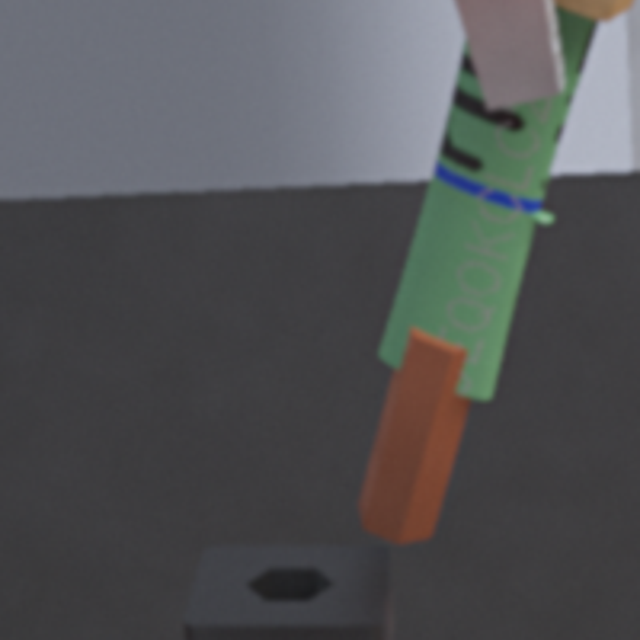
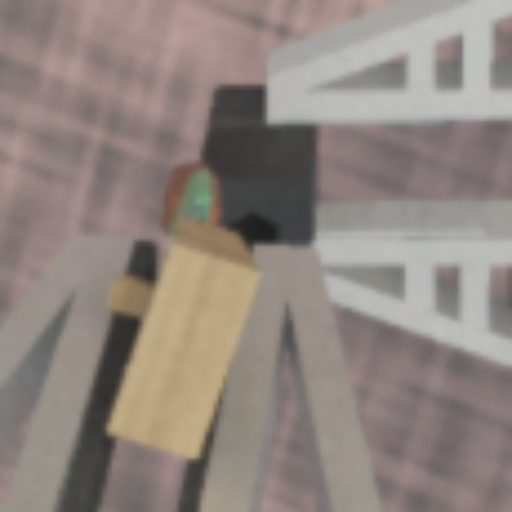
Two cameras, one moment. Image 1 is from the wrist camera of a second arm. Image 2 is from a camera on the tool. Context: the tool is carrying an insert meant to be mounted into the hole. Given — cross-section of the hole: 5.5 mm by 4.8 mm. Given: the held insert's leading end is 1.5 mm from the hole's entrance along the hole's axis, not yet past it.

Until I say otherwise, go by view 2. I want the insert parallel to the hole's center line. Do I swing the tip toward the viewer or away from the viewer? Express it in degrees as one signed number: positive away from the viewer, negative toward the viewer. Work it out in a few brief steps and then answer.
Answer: If it were straight, the insert would be seen about 27° from end-on
It's seen about 12° from end-on
Its back end leans 27 - 12 = 15° toward the viewer, so its tip points away from the viewer
So: -15

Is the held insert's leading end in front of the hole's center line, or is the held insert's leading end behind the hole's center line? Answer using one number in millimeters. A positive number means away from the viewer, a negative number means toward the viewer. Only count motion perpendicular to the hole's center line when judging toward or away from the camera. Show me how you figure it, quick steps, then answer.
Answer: View 2: tip at (191, 186), hole at (253, 239)
View 1: tip at (394, 523), hole at (290, 584)
Let g be the gap along the axis, d the offset away from view 2's camera, and s the offset to the right in view 2
s ≈ -6.6 mm
In view 2 it looks -4.1 mm out along the axis: 0.47 g + 0.88 d + 0.03 s = -4.1
In view 1 it looks 3.5 mm out along the axis: 0.9 g + 0.12 d - 0.42 s = 3.5
Solving: g = 1.5 mm, d = -5.2 mm
So: -5.2

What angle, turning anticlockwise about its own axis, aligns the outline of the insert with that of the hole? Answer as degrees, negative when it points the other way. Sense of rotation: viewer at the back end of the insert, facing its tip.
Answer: +20

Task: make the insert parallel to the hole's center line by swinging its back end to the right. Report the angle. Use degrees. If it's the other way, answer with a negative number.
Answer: -3
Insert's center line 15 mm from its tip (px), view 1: (451, 315)
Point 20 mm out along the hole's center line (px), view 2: (238, 354)
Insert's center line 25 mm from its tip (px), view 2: (188, 250)
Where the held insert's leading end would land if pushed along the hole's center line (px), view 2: (193, 179)
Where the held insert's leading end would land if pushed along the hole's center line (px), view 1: (394, 545)

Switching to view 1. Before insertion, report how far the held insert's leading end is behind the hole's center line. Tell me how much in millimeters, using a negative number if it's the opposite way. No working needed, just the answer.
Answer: +5.1

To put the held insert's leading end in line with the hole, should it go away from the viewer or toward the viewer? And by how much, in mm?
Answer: 5.1 mm toward

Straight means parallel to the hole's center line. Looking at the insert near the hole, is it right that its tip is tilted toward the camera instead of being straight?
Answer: No

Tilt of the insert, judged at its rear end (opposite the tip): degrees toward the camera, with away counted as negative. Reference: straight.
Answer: 6°
